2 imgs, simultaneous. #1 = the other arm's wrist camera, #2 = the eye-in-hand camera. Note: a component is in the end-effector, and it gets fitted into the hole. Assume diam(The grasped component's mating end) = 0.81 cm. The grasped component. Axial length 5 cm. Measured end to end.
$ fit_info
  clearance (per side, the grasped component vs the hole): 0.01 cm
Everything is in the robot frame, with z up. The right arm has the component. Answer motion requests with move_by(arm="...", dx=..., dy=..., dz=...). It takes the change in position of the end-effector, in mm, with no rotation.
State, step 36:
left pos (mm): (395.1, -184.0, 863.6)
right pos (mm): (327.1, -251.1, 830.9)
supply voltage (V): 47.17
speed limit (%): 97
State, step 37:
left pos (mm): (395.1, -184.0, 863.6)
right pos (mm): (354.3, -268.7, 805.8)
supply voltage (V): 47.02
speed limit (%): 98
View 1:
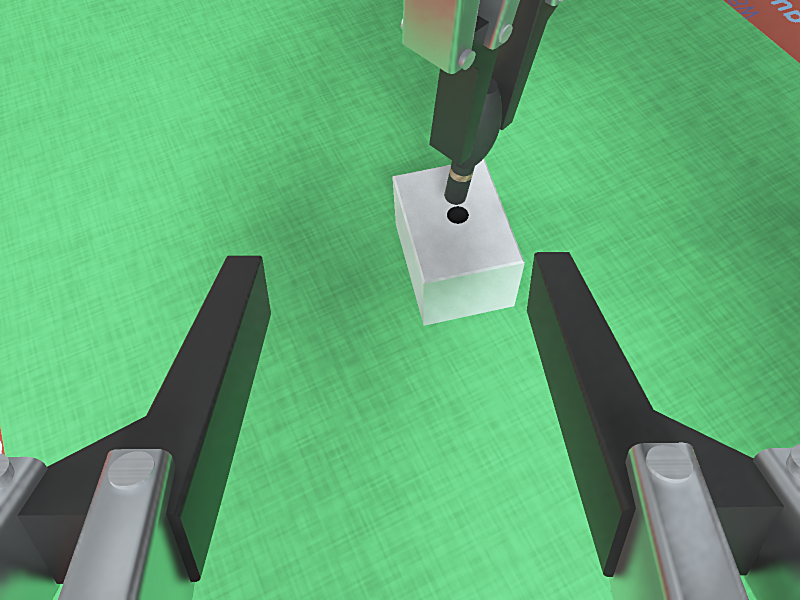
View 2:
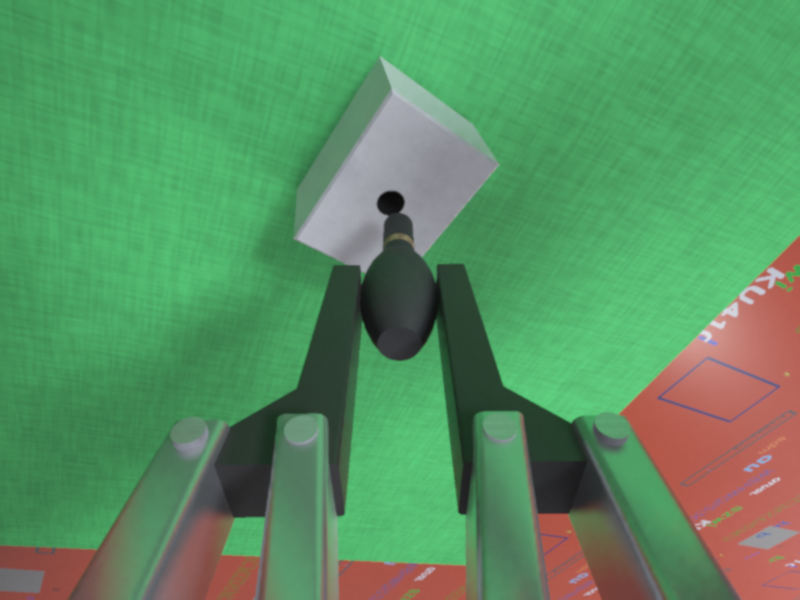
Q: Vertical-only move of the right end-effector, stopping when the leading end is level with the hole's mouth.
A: move_by(arm="right", dx=0.0, dy=0.0, dz=-10.6)

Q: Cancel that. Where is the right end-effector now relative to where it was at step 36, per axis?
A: (27.2, -17.6, -25.1)

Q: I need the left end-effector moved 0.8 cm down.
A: move_by(arm="left", dx=0.0, dy=0.0, dz=-8.0)
